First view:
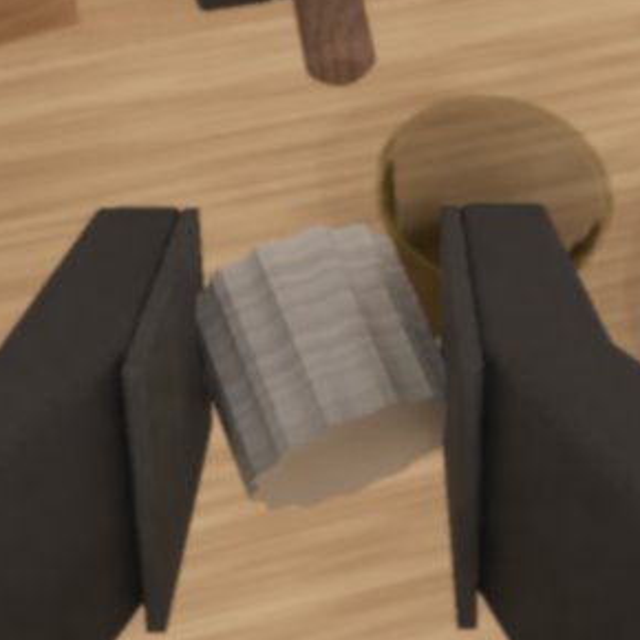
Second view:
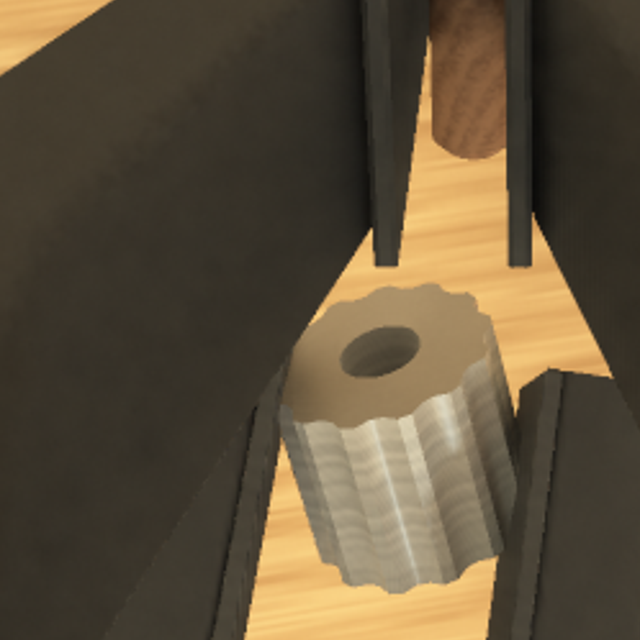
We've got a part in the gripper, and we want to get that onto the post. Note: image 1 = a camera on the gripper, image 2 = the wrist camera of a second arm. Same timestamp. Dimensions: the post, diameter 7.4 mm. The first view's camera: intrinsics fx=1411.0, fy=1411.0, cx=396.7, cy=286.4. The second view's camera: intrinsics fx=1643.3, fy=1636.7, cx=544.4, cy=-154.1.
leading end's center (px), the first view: (289, 287)
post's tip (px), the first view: (342, 72)
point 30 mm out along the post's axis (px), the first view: (397, 334)
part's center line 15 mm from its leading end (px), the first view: (346, 423)
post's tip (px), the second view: (474, 146)
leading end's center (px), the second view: (380, 351)
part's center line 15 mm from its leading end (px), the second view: (416, 481)
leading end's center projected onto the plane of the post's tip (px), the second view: (372, 135)
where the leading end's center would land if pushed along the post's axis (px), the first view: (256, 96)
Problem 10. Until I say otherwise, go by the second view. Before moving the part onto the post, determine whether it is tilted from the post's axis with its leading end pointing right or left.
left
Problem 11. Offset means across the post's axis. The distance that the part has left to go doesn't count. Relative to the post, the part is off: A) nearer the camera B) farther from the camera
B
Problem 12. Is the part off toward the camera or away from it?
away
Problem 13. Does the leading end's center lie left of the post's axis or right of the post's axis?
left
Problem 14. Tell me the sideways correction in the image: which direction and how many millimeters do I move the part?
Right, 9 mm
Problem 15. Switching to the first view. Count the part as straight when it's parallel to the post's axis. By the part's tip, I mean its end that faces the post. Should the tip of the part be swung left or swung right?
It should be swung right.
